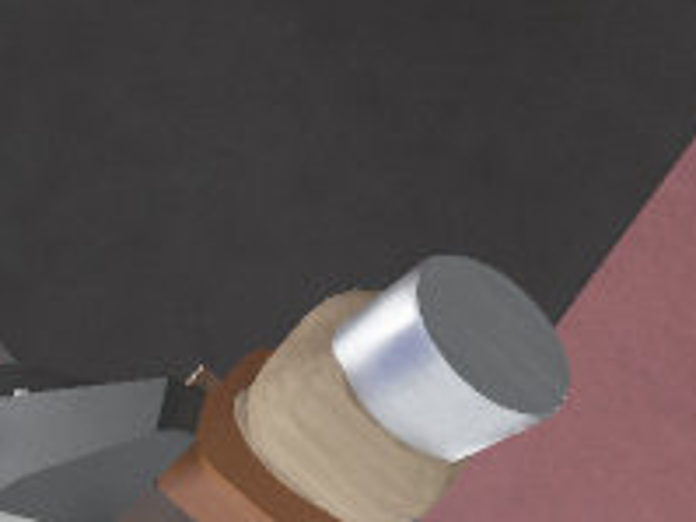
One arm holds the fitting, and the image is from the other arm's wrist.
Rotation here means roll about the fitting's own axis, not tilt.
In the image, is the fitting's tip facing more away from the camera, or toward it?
toward

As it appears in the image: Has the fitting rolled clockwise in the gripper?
yes
